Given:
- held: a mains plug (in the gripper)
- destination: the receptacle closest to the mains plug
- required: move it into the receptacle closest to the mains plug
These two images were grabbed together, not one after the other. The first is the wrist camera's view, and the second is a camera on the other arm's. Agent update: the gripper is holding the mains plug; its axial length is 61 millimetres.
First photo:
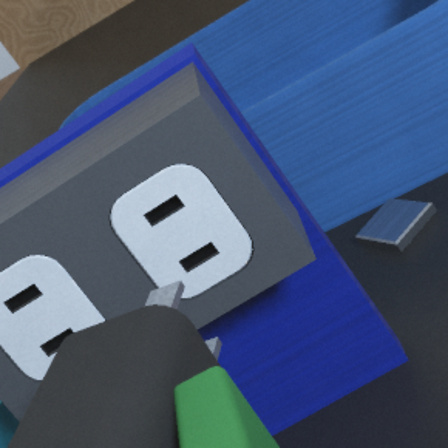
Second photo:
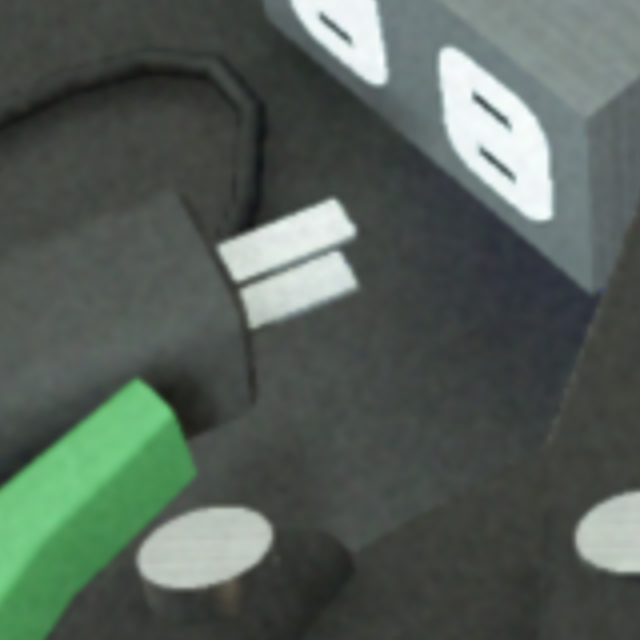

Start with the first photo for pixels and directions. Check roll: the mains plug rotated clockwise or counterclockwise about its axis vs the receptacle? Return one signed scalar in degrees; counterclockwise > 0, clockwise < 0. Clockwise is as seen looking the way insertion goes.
-3
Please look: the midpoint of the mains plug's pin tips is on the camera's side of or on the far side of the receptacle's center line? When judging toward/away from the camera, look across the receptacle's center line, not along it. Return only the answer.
far side
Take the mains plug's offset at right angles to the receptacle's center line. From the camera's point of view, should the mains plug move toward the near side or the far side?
Toward the near side.
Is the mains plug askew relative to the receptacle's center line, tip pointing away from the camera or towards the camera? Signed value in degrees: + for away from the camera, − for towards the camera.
-4
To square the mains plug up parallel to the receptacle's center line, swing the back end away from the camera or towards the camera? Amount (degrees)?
4° towards
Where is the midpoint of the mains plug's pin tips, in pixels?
(186, 316)
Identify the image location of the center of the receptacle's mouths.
(181, 234)
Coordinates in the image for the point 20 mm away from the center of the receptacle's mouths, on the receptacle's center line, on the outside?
(187, 285)
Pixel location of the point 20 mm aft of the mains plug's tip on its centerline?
(160, 394)
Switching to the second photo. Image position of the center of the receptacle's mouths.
(494, 137)
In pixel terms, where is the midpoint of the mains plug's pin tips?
(348, 244)
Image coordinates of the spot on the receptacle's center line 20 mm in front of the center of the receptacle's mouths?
(387, 220)
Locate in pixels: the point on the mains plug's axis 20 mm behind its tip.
(212, 300)
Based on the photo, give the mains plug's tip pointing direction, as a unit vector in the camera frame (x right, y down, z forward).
[0.85, -0.36, 0.38]
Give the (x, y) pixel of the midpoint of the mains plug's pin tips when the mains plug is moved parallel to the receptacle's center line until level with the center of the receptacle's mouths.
(485, 138)
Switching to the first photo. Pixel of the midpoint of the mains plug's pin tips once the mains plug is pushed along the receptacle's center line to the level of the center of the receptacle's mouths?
(179, 246)
